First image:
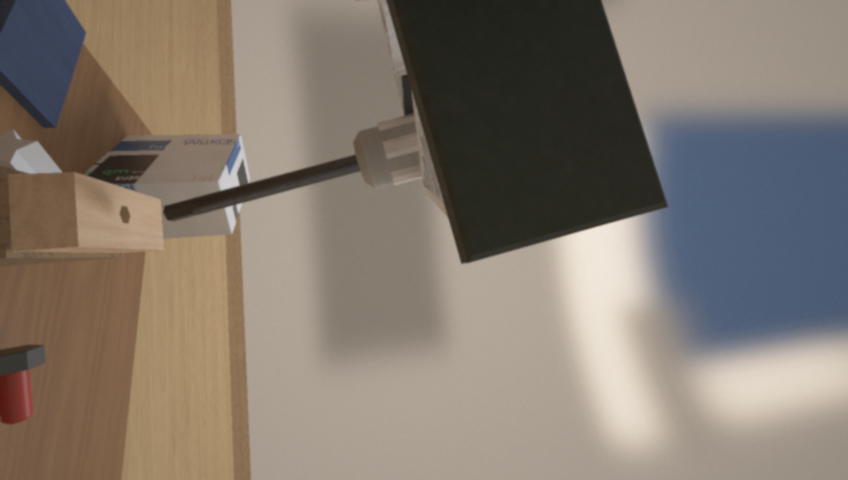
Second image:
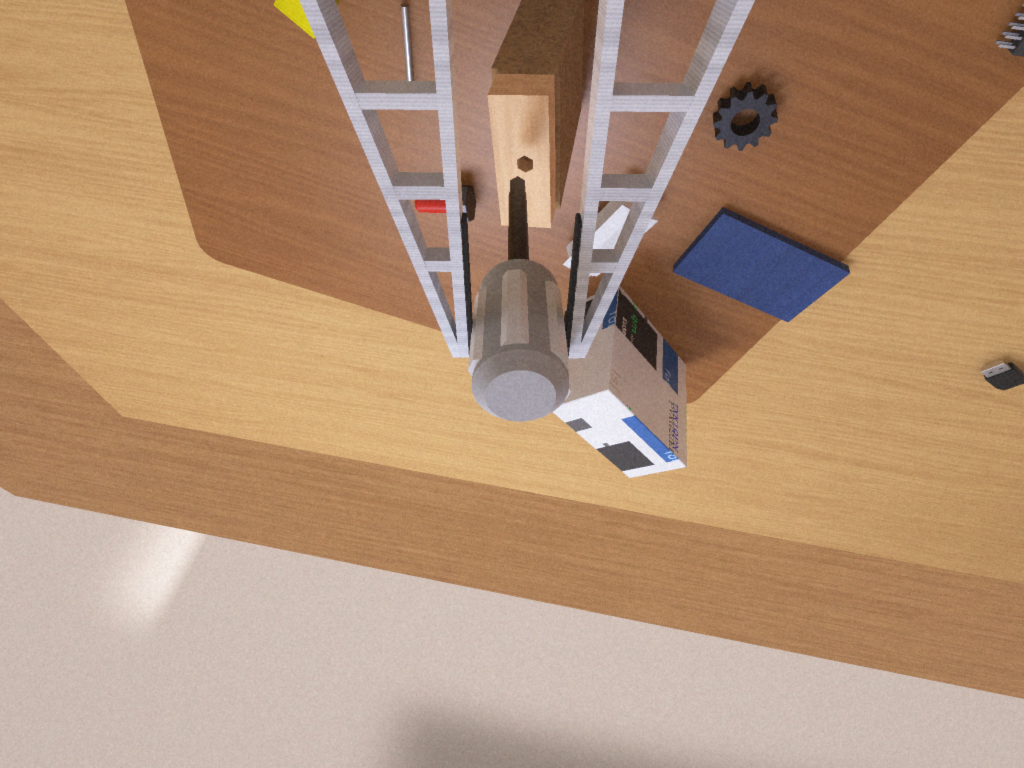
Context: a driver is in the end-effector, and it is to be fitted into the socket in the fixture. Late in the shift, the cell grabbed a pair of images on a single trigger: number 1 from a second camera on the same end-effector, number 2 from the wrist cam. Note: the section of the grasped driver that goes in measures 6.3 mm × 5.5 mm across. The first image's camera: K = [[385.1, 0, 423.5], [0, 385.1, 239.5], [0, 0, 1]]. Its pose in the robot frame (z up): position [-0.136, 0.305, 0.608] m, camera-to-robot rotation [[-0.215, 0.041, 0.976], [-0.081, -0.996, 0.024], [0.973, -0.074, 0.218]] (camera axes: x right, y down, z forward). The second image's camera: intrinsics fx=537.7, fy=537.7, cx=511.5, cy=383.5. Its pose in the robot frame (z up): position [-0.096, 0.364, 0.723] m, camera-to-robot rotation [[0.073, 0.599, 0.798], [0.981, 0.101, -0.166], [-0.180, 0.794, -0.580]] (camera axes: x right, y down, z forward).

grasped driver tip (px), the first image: (167, 214)
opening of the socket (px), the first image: (125, 214)
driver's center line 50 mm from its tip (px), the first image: (304, 177)
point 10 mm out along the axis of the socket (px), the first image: (157, 212)
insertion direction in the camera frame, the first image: [-0.97, 0.07, -0.22]
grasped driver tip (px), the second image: (517, 184)
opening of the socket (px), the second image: (525, 164)
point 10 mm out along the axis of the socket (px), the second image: (520, 179)
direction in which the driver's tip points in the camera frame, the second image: [0.00, -0.67, 0.74]
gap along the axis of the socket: 13 mm
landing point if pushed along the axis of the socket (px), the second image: (523, 163)
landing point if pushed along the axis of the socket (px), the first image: (125, 216)

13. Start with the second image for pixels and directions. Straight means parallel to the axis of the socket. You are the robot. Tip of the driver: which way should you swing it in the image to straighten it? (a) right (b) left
a

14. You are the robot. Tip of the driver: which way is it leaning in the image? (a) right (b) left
b

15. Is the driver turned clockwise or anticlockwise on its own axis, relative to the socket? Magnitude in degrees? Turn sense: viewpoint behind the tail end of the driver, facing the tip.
clockwise, 3.6 degrees

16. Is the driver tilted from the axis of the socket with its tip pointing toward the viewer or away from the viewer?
away

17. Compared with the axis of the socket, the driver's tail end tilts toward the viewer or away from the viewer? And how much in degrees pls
toward, 13.7 degrees
